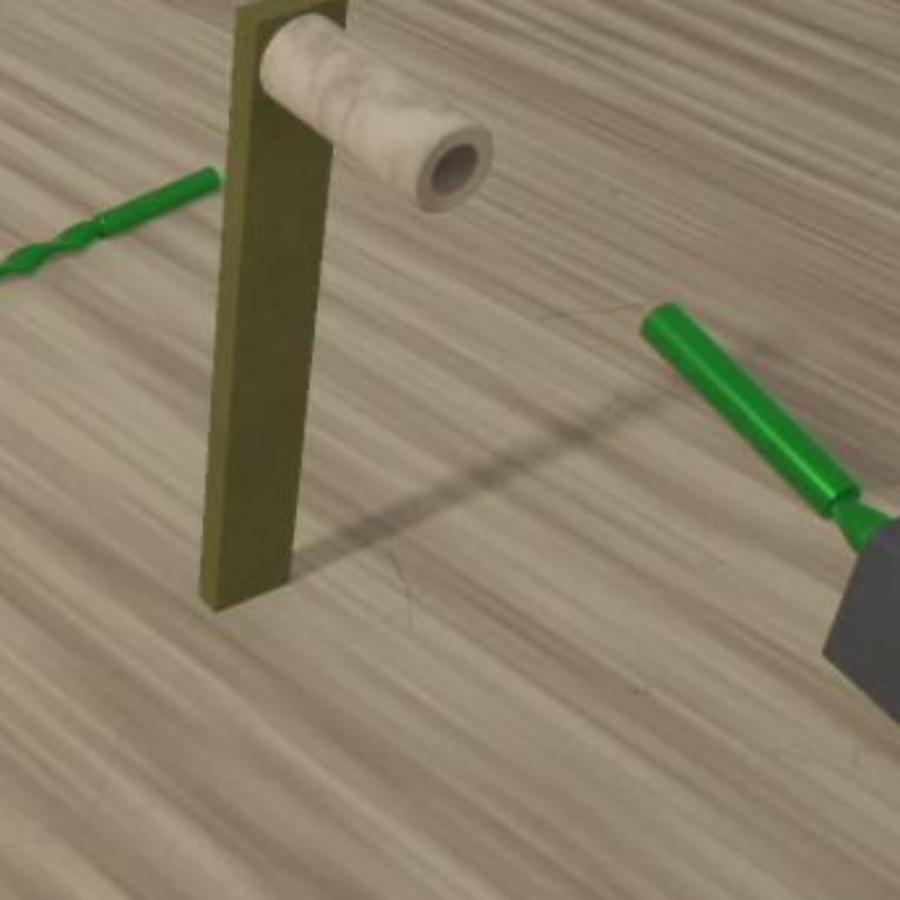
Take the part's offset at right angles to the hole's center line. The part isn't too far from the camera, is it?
No, it isn't.

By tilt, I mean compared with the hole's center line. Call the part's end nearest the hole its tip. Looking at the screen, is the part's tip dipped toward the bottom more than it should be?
No

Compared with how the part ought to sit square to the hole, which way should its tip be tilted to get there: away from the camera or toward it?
Away from the camera

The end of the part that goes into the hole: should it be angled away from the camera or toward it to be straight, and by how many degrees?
Away from the camera, 8°

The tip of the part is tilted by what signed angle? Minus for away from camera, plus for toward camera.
+8°
